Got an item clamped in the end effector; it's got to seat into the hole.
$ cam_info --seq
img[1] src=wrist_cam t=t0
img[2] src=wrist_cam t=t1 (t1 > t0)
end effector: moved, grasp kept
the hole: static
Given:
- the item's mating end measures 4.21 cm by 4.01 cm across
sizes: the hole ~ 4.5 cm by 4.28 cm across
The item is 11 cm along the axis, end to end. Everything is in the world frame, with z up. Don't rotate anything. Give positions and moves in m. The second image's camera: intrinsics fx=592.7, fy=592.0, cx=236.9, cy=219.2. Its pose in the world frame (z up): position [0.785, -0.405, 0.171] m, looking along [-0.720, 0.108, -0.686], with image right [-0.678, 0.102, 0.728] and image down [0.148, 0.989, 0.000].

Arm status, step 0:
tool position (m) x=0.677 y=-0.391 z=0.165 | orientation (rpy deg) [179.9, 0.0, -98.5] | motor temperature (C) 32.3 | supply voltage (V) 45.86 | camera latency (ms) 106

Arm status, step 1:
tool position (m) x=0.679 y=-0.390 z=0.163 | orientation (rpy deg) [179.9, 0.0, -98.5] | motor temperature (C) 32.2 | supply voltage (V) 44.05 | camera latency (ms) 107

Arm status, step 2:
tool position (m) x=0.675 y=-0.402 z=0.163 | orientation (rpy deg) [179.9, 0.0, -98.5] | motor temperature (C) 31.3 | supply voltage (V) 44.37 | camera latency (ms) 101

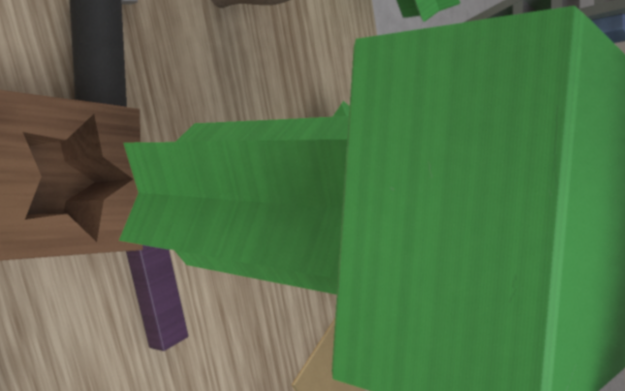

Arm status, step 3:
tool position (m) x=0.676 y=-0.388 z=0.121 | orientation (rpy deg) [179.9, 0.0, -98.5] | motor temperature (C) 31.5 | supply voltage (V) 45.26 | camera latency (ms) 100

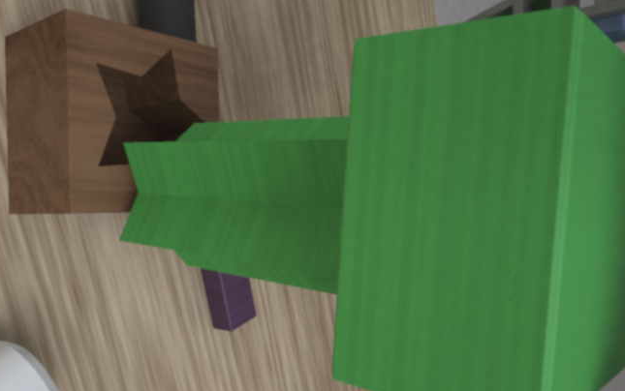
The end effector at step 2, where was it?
x=0.675 y=-0.402 z=0.163
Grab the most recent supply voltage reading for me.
45.26 V
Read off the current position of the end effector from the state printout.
x=0.676 y=-0.388 z=0.121
